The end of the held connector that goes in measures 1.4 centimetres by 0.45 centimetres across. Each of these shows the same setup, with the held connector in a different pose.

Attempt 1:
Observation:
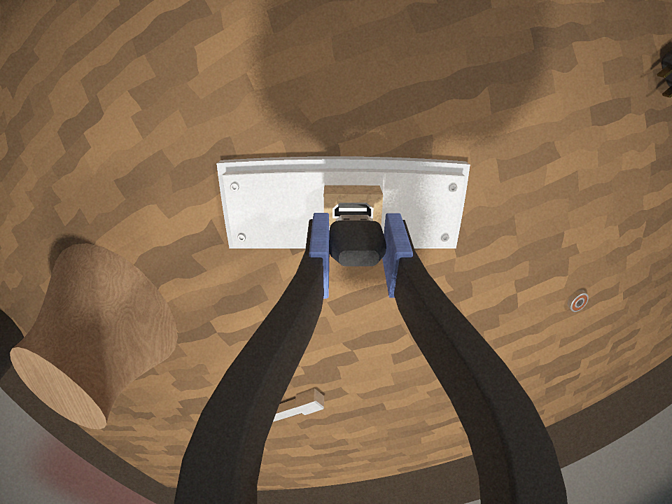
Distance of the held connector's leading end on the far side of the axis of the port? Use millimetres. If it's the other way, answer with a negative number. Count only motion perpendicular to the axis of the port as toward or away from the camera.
0
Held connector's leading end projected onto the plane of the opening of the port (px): (353, 210)
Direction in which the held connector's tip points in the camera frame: [0.00, -0.50, 0.86]
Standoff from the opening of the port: 9 mm

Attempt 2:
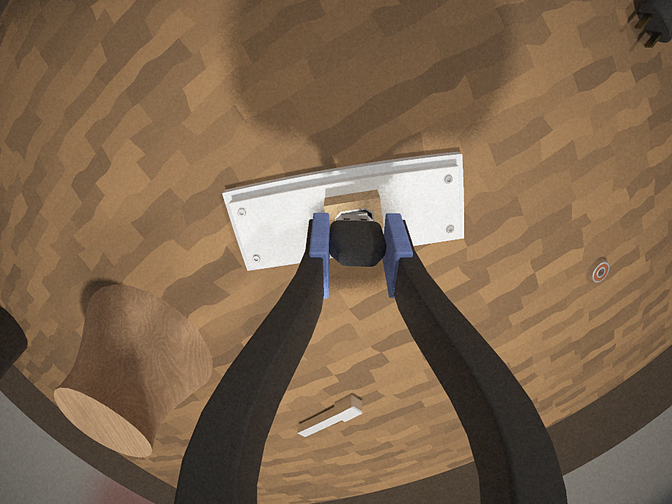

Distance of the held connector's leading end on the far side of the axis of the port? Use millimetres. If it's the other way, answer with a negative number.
-4
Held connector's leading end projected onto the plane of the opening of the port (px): (352, 207)
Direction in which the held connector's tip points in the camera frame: [0.00, -0.50, 0.86]
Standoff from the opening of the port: 14 mm

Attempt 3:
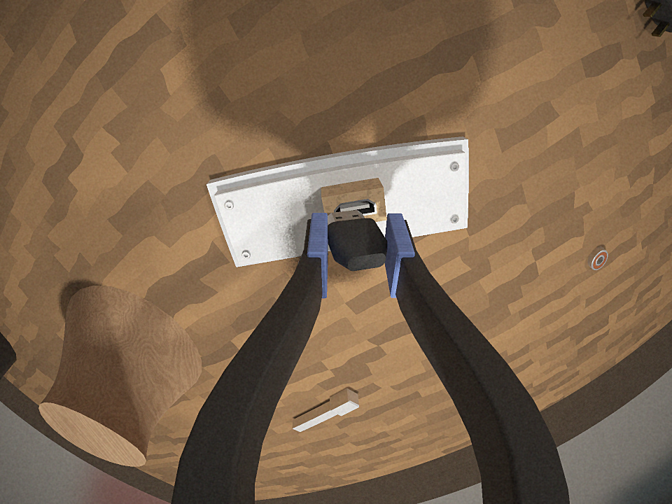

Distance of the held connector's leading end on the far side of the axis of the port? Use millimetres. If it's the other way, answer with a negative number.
0
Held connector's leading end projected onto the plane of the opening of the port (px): (343, 212)
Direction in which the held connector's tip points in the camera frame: [-0.23, -0.59, 0.77]
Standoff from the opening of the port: 4 mm

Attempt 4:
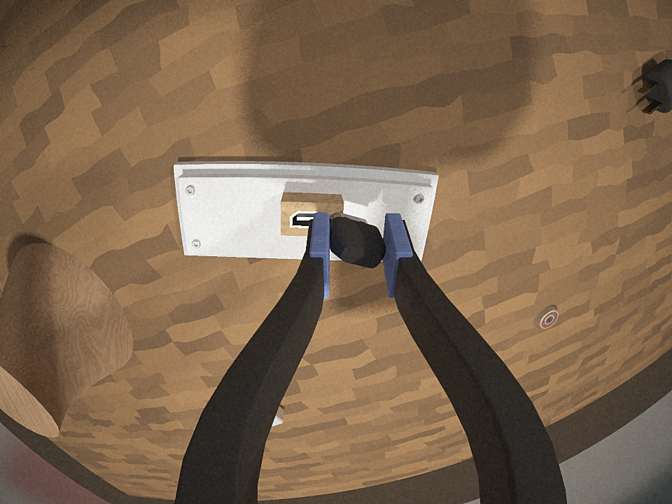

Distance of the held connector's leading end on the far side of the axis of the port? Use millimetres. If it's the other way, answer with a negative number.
2
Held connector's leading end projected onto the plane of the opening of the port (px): (350, 219)
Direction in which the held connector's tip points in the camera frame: [-0.07, -0.48, 0.87]
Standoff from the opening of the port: 2 mm

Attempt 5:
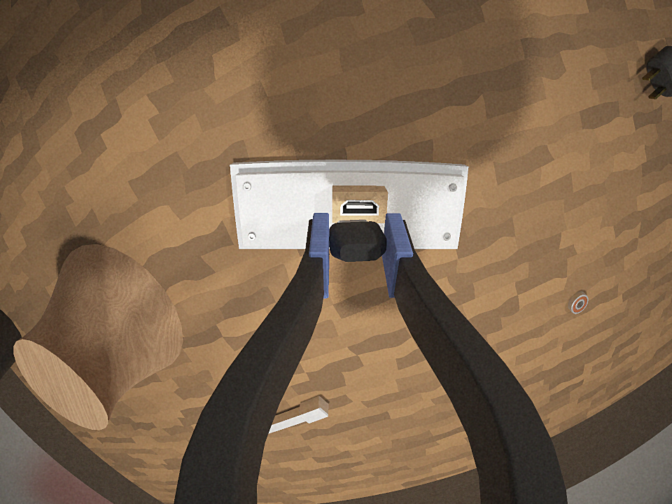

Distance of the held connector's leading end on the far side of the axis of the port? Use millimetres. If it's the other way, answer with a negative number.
1
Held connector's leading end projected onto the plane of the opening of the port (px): (350, 211)
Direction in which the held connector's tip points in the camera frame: [-0.04, -0.37, 0.93]
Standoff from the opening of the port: 17 mm

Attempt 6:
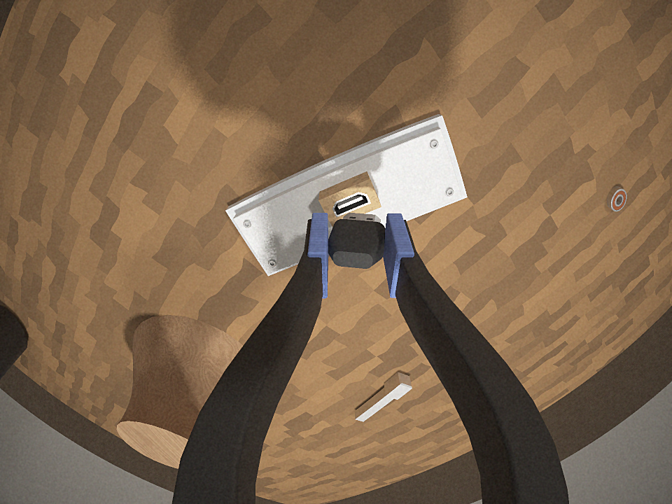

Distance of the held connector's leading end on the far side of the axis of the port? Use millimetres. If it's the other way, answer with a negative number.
-1
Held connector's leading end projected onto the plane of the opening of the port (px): (358, 199)
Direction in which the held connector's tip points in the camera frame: [0.17, -0.54, 0.82]
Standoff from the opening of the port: 19 mm

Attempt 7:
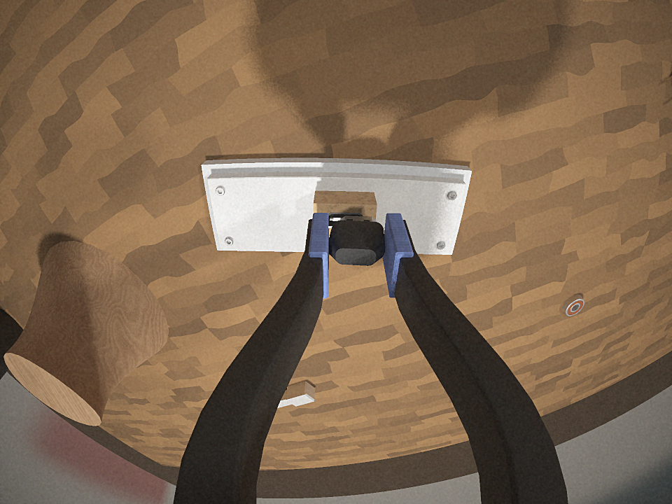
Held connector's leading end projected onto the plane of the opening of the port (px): (358, 220)
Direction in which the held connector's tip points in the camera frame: [0.09, -0.47, 0.88]
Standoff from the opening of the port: 1 mm

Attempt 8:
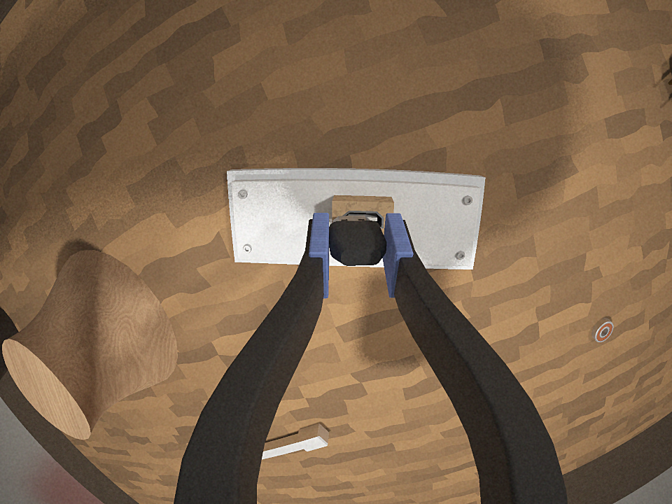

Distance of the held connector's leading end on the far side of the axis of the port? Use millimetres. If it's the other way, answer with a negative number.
0
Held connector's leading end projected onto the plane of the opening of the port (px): (351, 219)
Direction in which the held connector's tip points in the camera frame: [-0.06, -0.48, 0.87]
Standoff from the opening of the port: 2 mm
